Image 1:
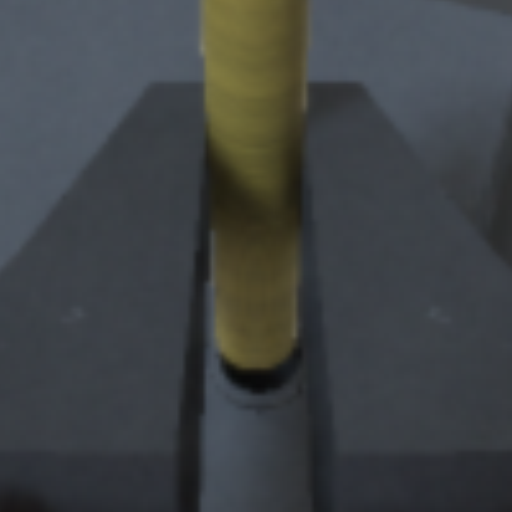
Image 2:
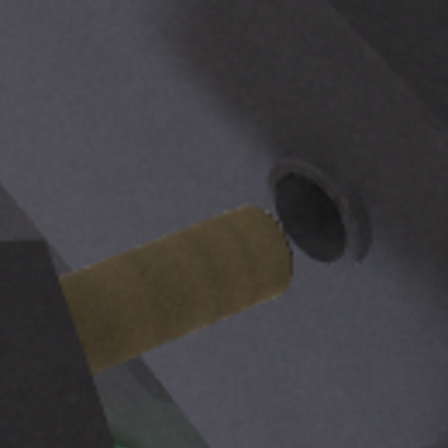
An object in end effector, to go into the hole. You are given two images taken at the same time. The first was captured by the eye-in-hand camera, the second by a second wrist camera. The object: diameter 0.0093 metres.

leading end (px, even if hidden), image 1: [255, 338]
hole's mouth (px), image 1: [259, 354]
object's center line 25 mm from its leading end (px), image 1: [255, 218]
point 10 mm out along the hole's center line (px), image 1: [253, 324]
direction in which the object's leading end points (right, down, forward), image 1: [0.00, 0.60, 0.80]
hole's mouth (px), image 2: [309, 218]
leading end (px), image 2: [269, 247]
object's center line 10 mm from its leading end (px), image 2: [185, 281]
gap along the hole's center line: 6.0 mm
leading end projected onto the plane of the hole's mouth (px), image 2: [310, 219]
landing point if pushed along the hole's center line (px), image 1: [259, 355]

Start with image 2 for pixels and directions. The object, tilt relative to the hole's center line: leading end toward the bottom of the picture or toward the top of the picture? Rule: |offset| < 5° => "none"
down

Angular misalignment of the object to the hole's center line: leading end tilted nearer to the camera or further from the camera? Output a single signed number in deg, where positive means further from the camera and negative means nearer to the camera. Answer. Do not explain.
-1

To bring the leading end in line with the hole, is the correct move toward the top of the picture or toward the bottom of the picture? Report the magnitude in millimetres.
0.1 mm up
